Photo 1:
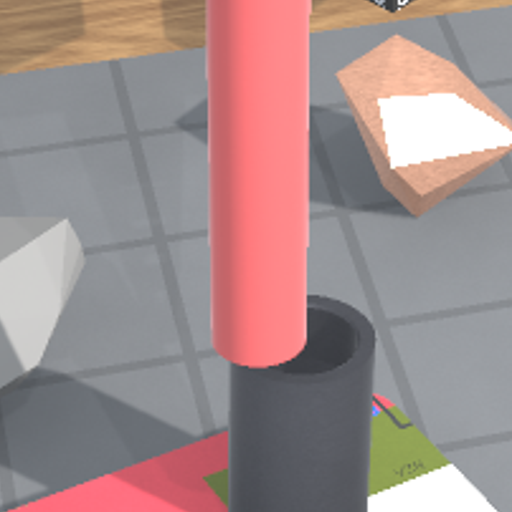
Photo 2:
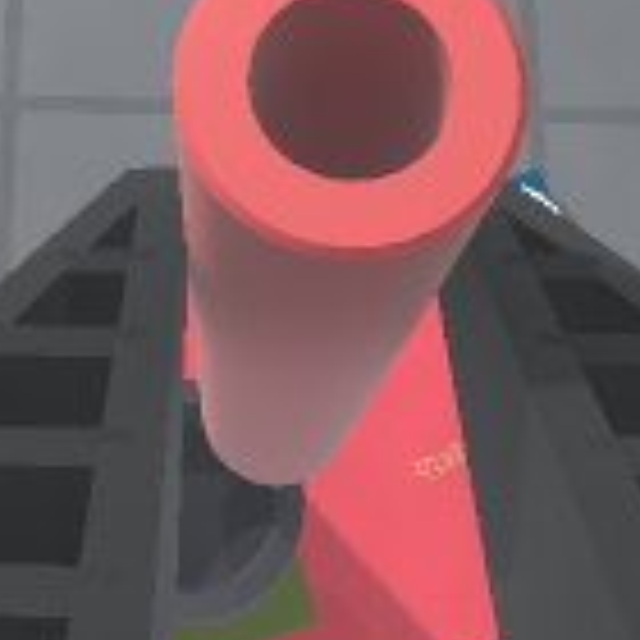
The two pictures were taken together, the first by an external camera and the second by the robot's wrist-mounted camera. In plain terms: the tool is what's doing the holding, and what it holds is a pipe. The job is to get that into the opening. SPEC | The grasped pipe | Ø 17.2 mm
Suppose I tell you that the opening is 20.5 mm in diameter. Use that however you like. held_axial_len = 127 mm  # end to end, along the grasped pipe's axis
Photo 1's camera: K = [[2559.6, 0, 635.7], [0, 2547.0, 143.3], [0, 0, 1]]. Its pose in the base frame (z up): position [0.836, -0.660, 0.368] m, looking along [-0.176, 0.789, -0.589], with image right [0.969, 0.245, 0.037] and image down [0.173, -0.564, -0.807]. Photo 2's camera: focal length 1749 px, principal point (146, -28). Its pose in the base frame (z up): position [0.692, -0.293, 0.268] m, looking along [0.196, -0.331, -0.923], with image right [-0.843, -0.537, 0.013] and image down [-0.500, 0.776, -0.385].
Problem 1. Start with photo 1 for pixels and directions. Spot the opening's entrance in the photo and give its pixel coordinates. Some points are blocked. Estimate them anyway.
(302, 338)
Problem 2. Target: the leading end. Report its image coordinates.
(258, 337)
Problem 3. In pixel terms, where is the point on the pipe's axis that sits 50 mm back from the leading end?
(258, 108)
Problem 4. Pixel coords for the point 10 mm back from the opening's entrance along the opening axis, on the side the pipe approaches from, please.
(304, 296)
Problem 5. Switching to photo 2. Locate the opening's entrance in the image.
(189, 496)
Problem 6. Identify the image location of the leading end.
(276, 409)
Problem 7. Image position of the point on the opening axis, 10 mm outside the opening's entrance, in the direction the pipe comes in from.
(187, 489)
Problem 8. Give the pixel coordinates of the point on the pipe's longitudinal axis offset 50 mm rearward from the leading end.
(291, 339)
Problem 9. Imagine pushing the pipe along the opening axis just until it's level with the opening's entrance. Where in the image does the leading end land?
(275, 418)
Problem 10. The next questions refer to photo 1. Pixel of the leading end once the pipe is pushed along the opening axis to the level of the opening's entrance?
(258, 374)
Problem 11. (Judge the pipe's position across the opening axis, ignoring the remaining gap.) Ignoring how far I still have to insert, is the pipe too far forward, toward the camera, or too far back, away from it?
It's too far forward.
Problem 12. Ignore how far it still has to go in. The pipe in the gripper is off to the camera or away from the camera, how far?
To the camera, 11.0 mm.
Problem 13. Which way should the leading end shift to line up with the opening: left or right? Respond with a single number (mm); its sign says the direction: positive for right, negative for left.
8.1
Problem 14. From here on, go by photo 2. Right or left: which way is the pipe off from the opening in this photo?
It's off to the right.
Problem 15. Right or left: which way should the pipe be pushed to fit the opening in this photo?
It should be pushed to the left.
